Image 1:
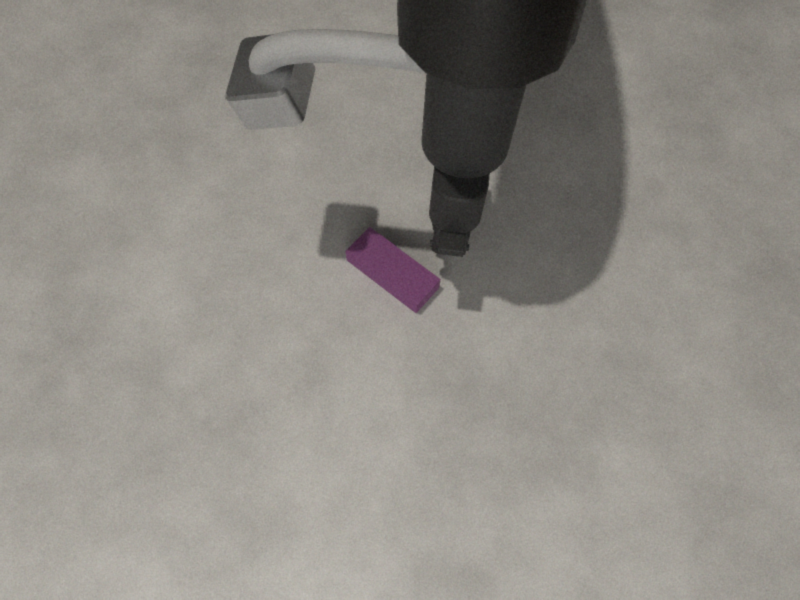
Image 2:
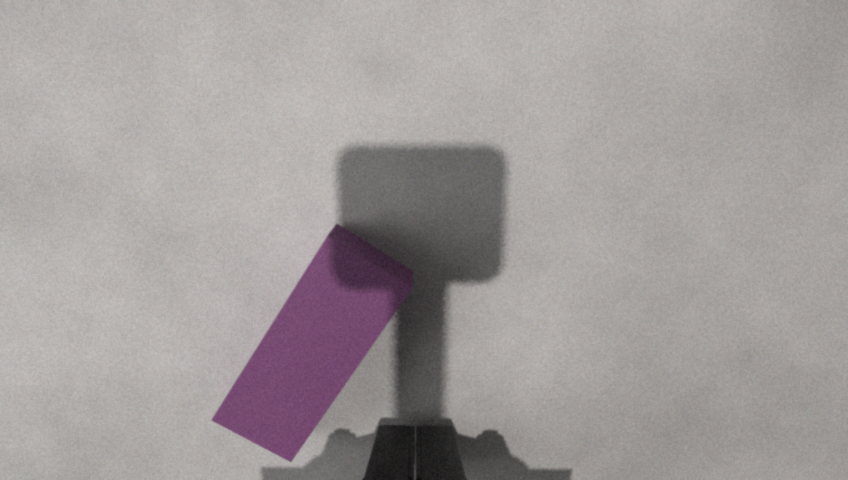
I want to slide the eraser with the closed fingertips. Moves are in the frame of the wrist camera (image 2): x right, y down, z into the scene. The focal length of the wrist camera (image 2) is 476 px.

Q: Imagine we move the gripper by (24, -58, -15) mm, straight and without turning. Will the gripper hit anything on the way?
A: No.
